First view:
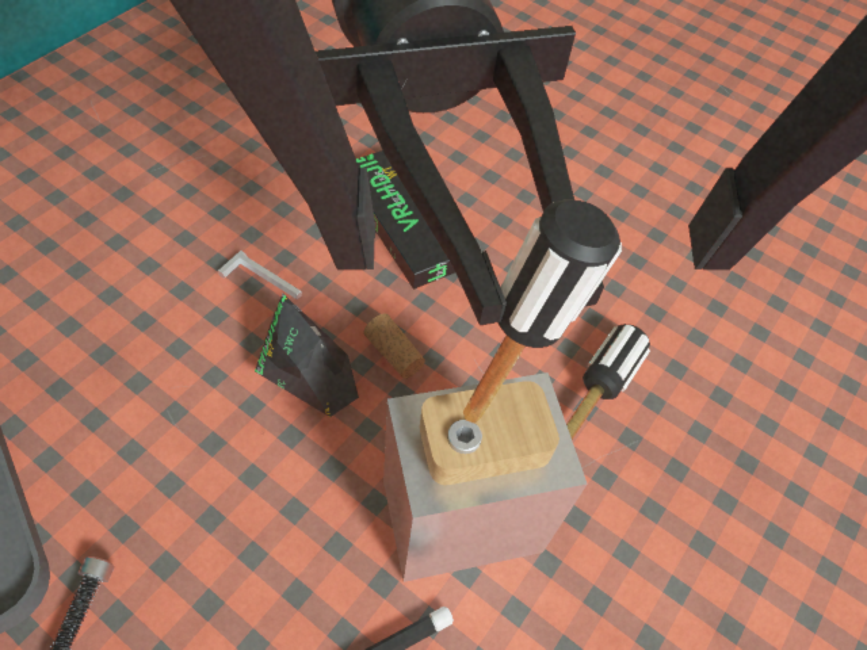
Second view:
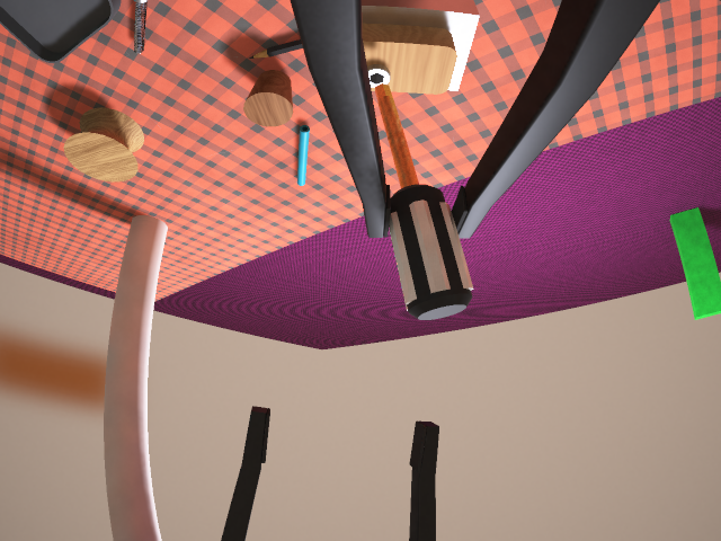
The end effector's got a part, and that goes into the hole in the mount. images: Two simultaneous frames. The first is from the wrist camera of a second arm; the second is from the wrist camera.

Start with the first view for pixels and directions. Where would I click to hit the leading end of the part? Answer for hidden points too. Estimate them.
(471, 415)

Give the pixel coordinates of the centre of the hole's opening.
(465, 434)

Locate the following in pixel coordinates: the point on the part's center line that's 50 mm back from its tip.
(510, 349)

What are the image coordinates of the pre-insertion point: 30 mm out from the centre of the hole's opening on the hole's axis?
(473, 401)

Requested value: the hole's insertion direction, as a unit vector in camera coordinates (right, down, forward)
[-0.07, 0.56, 0.83]

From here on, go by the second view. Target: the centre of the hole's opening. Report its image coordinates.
(376, 78)

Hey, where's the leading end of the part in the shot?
(381, 88)

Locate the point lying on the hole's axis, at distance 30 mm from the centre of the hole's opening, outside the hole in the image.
(377, 118)

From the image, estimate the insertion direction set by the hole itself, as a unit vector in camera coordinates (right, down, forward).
[0.00, -0.93, 0.37]

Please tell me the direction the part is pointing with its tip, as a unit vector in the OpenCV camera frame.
[-0.17, -0.92, 0.36]

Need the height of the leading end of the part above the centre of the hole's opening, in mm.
11.0 mm

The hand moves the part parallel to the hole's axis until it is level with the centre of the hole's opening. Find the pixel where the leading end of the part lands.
(381, 74)

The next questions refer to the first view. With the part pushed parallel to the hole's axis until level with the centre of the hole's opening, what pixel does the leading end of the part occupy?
(468, 427)

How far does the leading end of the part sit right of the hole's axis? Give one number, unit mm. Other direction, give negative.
+0.6

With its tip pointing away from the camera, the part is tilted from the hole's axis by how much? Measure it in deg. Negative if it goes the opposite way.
-4.6

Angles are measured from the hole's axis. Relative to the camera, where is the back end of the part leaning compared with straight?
Away from the camera

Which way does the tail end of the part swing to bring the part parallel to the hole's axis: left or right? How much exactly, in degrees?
left, 8.9°

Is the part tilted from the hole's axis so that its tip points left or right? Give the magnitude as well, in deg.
left, 8.9°

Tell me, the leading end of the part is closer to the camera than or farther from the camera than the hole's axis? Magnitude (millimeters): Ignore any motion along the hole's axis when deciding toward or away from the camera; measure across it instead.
farther, 3.7 mm

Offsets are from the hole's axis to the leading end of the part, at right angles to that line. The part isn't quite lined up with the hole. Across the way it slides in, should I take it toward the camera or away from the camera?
toward

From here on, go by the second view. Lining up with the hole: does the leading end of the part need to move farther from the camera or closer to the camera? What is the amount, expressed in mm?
farther, 2.8 mm
